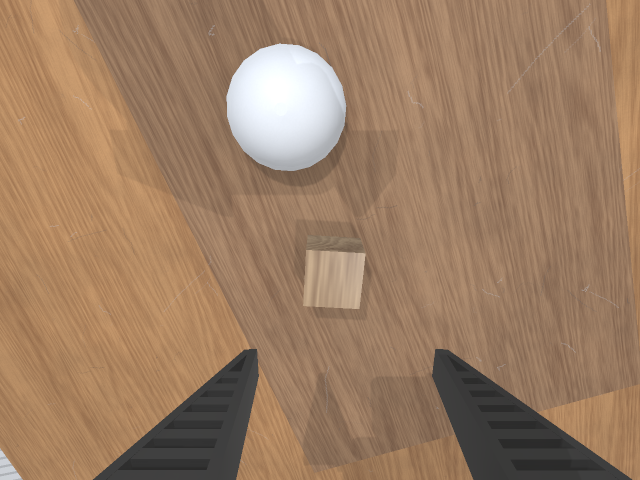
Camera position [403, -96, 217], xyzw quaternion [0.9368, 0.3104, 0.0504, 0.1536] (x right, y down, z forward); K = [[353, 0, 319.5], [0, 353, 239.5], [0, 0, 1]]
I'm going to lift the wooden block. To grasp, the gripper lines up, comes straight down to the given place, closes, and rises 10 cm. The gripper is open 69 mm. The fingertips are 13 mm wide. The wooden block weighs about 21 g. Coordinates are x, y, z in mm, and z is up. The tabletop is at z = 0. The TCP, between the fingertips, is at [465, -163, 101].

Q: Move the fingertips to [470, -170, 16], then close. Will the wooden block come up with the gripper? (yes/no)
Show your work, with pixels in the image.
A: Open fingertips: [280, 286] and [389, 286]
Their height above the table: 16 mm
Way in: clear.
The fingers overlap it by 12 mm from their tips.
Width at the pads: 33 mm
Once gripped, the pads press on it head-on.
Weight: about 21 g
Center of mass: [332, 270], 10 mm horizontally from the middle of where it's gripped
The pads can hold that.
Answer: yes

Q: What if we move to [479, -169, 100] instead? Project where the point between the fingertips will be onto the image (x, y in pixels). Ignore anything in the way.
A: [363, 389]

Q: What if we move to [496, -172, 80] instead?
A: [381, 379]

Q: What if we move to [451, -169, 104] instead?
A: [307, 359]

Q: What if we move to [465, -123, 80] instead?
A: [399, 267]
